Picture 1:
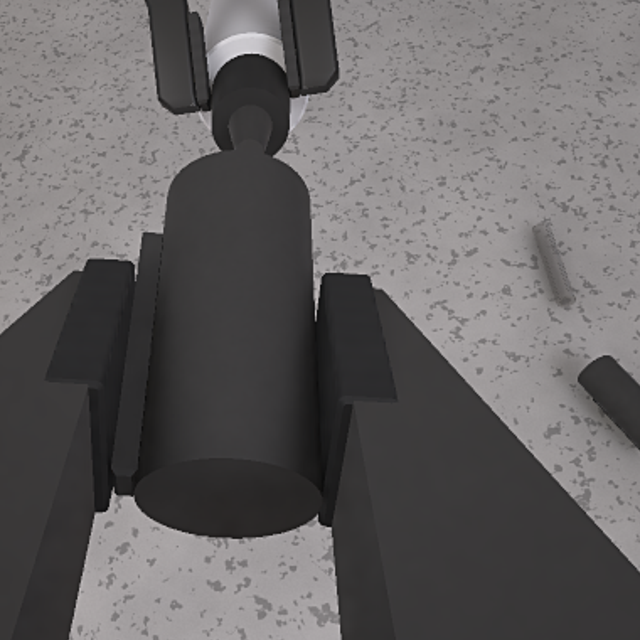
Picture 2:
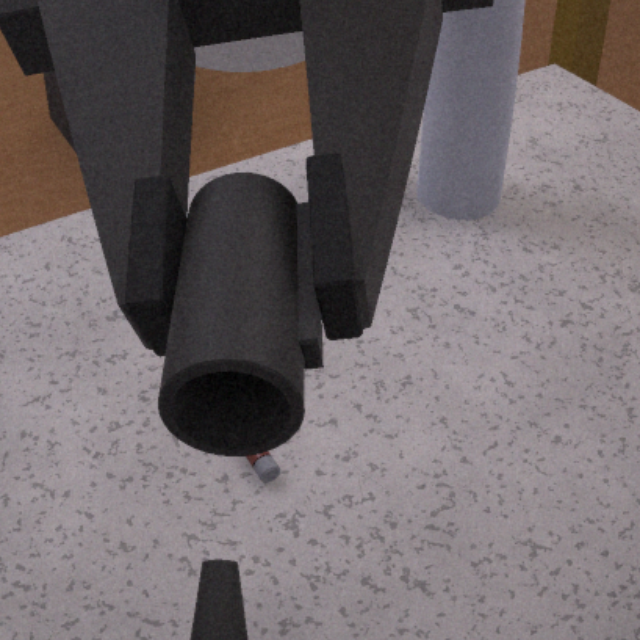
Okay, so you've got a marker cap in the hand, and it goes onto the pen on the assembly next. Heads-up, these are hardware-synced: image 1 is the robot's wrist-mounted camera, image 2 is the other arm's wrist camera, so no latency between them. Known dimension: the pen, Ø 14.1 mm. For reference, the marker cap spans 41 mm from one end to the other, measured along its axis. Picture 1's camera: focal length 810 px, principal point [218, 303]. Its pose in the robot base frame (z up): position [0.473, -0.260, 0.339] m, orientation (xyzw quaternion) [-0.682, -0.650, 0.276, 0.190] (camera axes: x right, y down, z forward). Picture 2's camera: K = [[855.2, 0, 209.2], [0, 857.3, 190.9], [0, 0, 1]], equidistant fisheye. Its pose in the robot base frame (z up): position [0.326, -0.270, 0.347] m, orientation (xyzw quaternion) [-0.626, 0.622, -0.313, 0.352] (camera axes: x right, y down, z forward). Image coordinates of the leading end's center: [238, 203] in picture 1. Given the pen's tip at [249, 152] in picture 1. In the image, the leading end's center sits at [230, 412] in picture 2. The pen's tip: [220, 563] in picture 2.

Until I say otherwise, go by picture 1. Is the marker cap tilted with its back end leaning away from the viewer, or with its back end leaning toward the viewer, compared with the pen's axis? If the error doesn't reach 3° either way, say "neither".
away
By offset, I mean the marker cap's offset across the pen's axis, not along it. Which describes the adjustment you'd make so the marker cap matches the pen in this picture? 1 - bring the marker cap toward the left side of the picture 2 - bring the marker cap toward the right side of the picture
2
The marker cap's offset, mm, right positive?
-1.3 mm
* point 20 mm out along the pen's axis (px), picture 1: [248, 211]
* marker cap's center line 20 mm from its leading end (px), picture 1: [234, 327]
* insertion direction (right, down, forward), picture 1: [0.04, -0.54, 0.84]
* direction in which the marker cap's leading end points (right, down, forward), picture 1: [0.04, -0.79, 0.61]
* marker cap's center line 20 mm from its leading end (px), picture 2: [238, 307]
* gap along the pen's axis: 19.1 mm
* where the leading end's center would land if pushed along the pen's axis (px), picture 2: [230, 561]
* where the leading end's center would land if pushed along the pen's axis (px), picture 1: [241, 147]
